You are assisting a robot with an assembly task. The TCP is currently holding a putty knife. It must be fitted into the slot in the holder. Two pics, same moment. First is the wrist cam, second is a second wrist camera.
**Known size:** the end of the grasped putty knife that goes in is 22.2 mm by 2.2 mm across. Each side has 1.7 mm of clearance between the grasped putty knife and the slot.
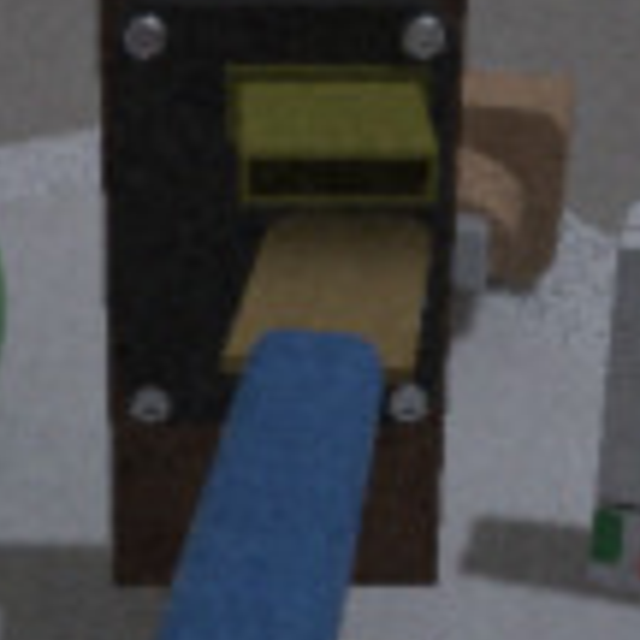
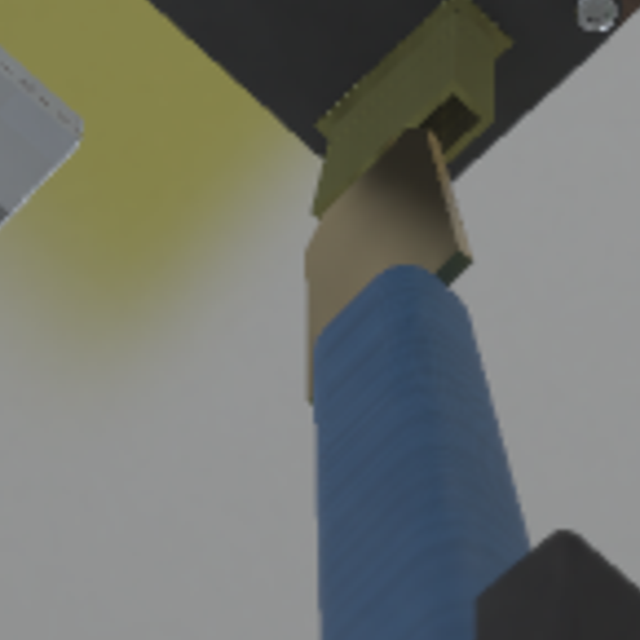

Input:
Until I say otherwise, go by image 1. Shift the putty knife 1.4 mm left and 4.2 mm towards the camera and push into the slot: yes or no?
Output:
No. Swing the putty knife's rear end 8.9° right and 2.7° away from the camera, pivoting on its tip. Then make that move, and slide it straight in.
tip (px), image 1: (355,215)
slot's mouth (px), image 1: (339,177)
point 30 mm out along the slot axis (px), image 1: (353,264)
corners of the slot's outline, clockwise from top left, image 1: (250,159), (429,159), (427,195), (250,195)
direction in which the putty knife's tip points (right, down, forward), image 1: [0.16, -0.35, 0.92]
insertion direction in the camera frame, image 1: [0.00, -0.38, 0.93]
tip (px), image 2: (368,173)
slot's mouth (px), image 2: (401,166)
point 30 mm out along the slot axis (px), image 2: (387,273)
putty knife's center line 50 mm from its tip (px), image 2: (391,335)
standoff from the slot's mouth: 5.0 mm
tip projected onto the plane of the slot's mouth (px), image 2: (371,158)
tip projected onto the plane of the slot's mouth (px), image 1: (353,202)
